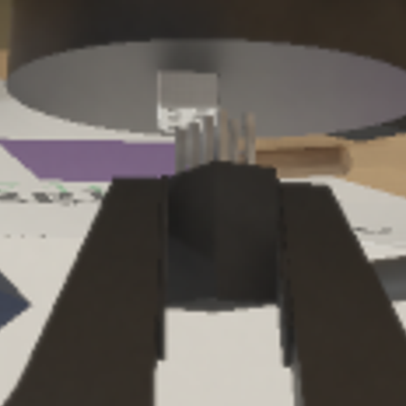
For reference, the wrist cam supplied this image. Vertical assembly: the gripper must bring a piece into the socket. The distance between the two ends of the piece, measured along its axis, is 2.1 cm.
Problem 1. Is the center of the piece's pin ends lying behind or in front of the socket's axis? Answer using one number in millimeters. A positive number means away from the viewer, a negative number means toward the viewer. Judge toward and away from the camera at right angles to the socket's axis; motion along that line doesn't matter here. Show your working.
Tip at (213, 121), socket at (188, 120)
Gap along the axis ≈ 3.1 mm
Pushed straight in, it lands at (213, 96)
Its miss has a component of 24.5 px toward the viewer
Scale that way ≈ 1.75 px/mm
Offset = 24.5 / 1.75 = 14.0 mm
=> -14.0
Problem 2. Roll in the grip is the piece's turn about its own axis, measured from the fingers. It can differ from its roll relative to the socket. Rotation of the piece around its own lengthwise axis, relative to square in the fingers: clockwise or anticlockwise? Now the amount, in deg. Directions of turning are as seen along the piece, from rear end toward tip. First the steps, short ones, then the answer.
Across its tip, its midline runs from (196, 119) to (230, 123)
Square in the fingers, that would run from (194, 121) to (232, 121)
So it's rolled about 27° clockwise
=> 27° clockwise
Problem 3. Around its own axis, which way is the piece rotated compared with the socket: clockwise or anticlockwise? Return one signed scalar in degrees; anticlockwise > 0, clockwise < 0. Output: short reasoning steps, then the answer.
Across its tip, its midline runs from (196, 119) to (230, 123)
Matched to the socket, that would run from (194, 121) to (232, 121)
So it's rolled about 27° clockwise
=> -27
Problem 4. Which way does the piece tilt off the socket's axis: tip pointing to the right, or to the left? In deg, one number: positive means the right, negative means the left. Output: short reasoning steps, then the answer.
Tip at (213, 121)
20 mm back along its center line: (215, 297)
If it were straight, that would be at (214, 298)
The difference has a component of 1.7 px to the right
At about 8.9 px/mm, that's 1.7 / 8.9 = 0.2 mm
Its rear end leans asin(0.2 / 20) = 1° that way, so its tip points to the left
=> -1
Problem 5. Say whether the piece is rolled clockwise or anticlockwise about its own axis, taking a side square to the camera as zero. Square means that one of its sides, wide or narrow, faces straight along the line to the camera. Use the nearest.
Clockwise
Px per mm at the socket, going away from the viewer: 1.6
